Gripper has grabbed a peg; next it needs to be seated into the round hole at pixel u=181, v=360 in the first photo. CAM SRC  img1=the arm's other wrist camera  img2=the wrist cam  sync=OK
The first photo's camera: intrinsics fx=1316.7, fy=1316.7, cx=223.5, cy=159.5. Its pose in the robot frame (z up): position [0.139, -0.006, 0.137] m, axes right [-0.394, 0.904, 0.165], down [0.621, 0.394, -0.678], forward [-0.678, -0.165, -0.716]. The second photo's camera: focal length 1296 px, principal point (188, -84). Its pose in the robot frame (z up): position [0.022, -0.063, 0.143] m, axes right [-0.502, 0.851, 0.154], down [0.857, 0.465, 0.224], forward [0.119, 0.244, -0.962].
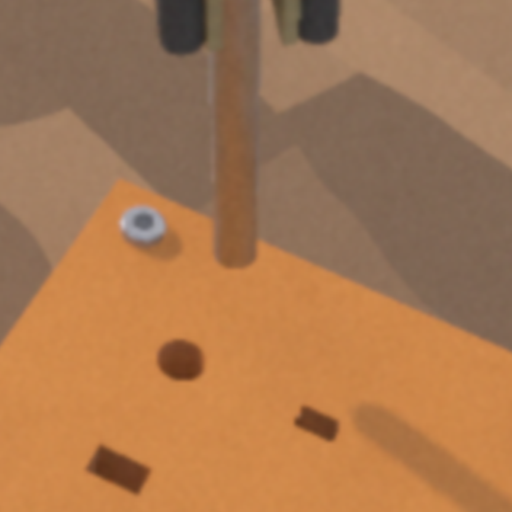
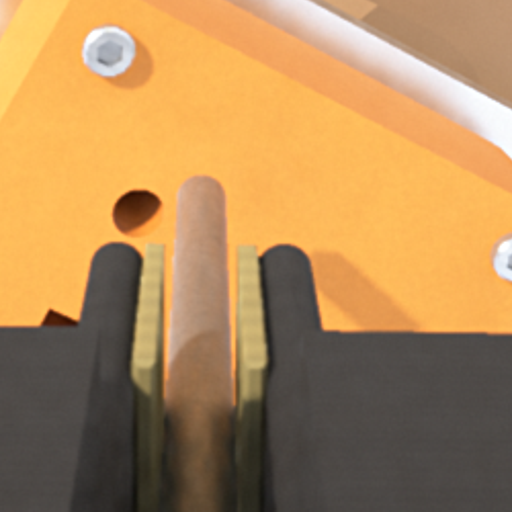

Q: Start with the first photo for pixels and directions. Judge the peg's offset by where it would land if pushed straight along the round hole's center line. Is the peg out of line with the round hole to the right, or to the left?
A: right

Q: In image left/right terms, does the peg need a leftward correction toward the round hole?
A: Yes

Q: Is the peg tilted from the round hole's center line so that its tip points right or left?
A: Right

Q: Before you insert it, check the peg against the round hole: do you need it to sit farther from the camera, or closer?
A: Closer

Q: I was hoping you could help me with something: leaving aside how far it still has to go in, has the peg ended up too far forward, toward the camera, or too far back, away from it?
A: back
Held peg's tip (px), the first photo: (235, 254)
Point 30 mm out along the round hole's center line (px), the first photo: (232, 156)
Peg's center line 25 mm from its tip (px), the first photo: (234, 61)
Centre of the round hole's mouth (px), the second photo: (138, 213)
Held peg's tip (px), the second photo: (201, 196)
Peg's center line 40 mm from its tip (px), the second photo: (198, 460)
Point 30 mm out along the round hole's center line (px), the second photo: (185, 393)
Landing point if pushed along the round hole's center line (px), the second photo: (185, 153)
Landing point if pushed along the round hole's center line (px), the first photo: (219, 312)
